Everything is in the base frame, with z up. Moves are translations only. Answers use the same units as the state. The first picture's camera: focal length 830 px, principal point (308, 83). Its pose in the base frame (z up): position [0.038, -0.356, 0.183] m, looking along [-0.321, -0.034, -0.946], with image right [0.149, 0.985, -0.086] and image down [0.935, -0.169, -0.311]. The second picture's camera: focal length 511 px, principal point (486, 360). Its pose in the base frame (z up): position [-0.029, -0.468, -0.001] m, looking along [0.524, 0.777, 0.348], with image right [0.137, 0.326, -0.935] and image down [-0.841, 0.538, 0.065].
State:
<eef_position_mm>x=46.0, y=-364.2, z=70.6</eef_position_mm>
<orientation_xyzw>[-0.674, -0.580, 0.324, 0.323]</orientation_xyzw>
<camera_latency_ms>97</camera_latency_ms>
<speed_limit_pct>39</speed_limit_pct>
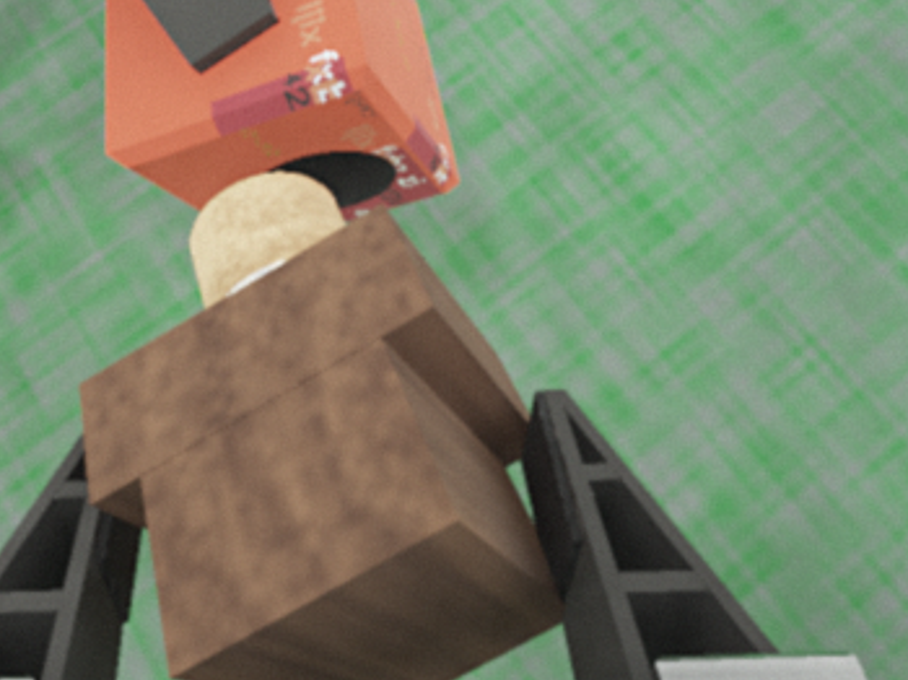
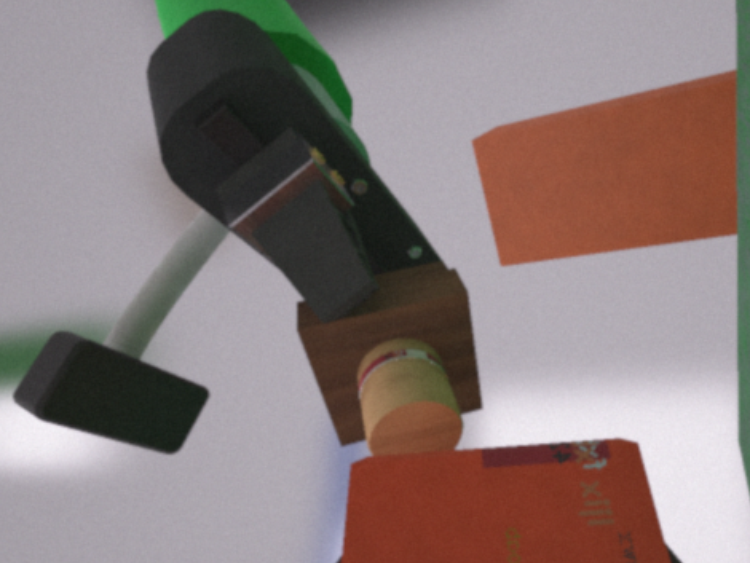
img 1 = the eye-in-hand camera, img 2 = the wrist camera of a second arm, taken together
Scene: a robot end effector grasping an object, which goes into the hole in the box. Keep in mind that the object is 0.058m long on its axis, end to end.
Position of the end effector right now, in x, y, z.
x=46.0, y=-364.2, z=70.6
